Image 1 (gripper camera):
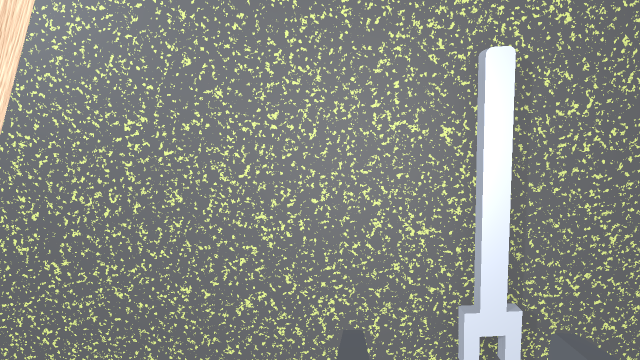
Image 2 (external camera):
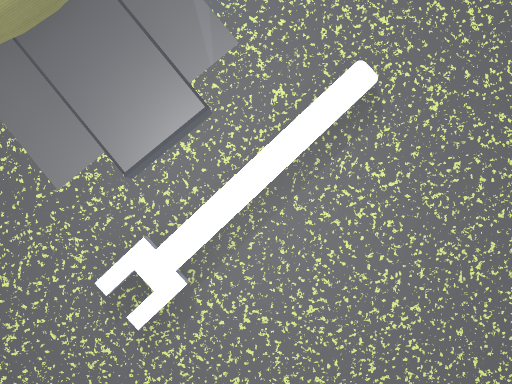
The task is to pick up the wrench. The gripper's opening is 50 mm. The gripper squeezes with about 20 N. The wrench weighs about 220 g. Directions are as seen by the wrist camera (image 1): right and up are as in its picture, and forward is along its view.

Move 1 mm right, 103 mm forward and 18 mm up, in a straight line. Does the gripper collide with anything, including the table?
No.

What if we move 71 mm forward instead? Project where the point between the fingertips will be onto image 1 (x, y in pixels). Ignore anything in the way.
(398, 277)

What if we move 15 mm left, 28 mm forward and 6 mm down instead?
(381, 330)
